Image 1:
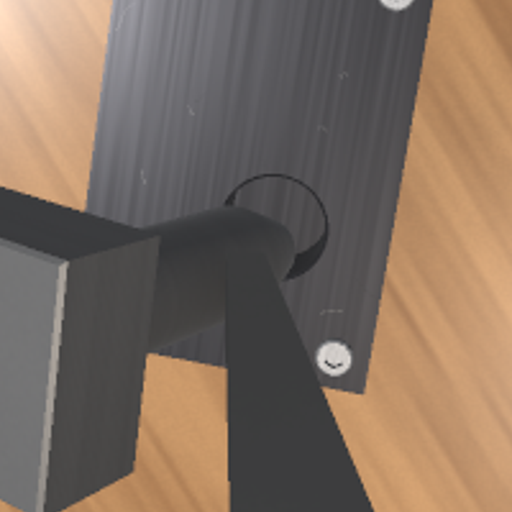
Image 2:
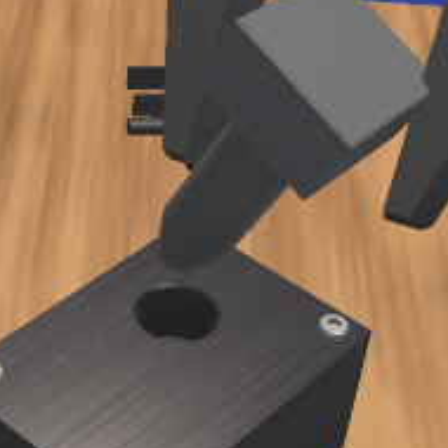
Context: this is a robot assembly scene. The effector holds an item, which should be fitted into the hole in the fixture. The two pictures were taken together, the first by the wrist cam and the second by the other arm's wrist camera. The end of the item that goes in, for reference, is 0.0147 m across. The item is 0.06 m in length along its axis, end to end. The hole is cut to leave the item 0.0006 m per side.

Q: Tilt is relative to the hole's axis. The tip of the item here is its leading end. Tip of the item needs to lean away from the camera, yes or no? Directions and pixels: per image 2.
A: No
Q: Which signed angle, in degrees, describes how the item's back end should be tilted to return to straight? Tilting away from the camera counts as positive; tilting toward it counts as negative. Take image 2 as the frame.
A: +14°
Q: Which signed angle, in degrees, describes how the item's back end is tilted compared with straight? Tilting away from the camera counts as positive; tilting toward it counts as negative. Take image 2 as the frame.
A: -14°
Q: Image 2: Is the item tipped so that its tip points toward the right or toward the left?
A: Its tip points toward the left.
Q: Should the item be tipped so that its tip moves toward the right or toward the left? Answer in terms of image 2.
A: Its tip should move toward the right.
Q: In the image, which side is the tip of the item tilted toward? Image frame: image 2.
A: Left
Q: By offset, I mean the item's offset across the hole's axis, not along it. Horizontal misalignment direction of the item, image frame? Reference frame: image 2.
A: left
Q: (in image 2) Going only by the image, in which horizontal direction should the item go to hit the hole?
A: Rightward
